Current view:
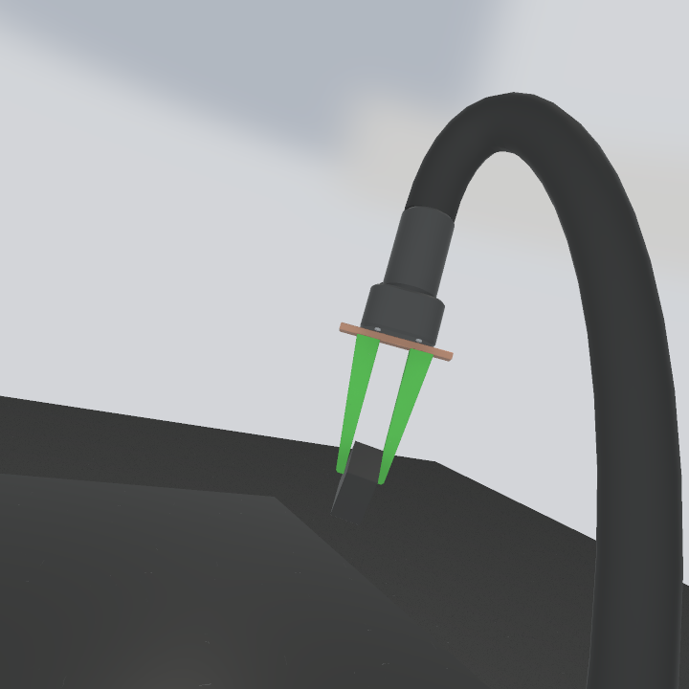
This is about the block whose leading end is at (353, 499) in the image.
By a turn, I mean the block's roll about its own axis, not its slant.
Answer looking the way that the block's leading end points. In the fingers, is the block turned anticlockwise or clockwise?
anticlockwise
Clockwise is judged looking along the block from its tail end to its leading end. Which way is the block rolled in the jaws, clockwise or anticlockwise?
anticlockwise
